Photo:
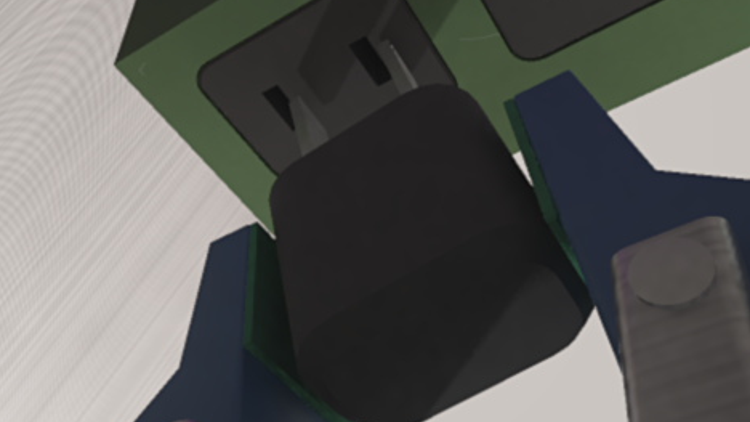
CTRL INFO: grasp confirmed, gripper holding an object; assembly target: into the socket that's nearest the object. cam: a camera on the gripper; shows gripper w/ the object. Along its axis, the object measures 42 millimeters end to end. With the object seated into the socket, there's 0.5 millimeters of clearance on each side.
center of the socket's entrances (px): (327, 85)
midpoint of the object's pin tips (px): (349, 87)
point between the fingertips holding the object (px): (419, 226)
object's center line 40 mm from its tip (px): (444, 329)
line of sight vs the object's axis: 32°
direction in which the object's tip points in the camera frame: [-0.11, -0.55, 0.83]
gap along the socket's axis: 1.2 mm
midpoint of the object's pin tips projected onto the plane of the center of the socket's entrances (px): (349, 82)
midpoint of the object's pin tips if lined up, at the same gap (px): (327, 91)
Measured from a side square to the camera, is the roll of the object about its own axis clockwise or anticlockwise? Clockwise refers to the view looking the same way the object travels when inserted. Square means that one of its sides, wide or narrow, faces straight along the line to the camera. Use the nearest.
anticlockwise
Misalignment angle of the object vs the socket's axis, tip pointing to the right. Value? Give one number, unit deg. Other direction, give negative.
-8
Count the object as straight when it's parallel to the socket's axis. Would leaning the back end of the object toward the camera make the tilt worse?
Yes
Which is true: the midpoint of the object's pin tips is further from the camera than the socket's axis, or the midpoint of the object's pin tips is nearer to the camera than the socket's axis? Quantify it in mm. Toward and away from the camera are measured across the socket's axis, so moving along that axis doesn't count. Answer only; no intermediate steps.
nearer, 0.2 mm
